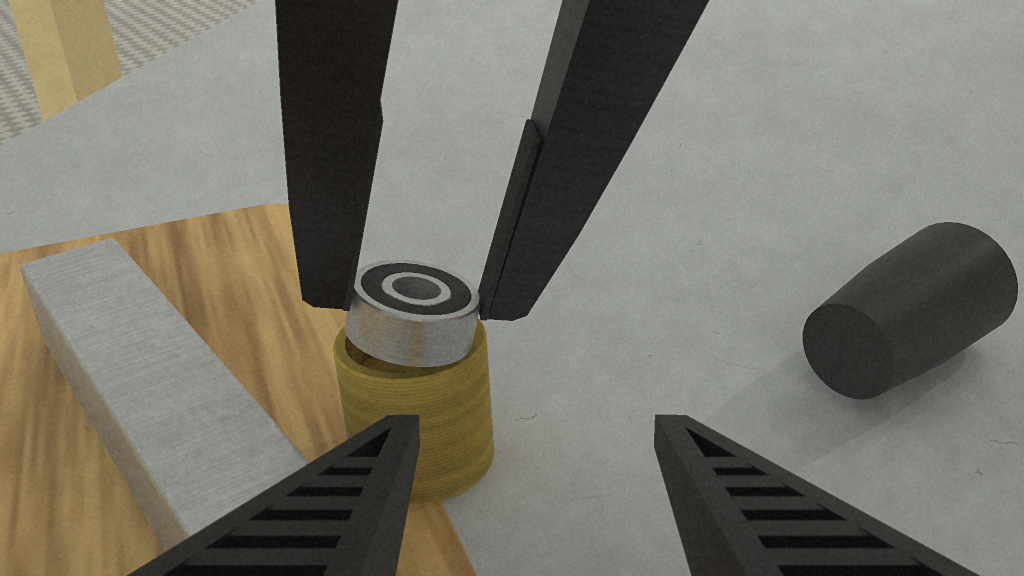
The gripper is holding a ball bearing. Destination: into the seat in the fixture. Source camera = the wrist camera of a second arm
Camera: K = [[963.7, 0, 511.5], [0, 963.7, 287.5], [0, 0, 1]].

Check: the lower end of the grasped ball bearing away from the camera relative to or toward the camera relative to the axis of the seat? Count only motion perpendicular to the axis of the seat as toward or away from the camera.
Toward
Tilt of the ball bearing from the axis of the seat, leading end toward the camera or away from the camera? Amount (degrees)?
1° toward
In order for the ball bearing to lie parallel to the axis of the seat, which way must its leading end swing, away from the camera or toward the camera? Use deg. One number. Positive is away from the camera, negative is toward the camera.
1
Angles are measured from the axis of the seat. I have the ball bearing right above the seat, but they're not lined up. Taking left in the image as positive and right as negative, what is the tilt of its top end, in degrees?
-14°
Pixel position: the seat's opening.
(409, 336)
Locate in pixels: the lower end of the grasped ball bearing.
(409, 332)
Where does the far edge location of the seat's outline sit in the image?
(406, 305)
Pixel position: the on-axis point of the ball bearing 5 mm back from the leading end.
(413, 305)
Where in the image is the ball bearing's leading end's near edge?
(413, 366)
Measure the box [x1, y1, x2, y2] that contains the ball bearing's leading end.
[344, 302, 472, 367]
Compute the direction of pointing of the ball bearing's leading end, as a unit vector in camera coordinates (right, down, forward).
[-0.19, 0.88, 0.43]
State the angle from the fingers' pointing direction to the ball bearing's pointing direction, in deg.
13
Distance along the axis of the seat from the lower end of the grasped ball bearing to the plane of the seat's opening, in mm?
2.6 mm
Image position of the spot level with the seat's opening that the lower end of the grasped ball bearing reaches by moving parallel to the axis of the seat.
(410, 346)
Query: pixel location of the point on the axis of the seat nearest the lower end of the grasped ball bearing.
(408, 322)
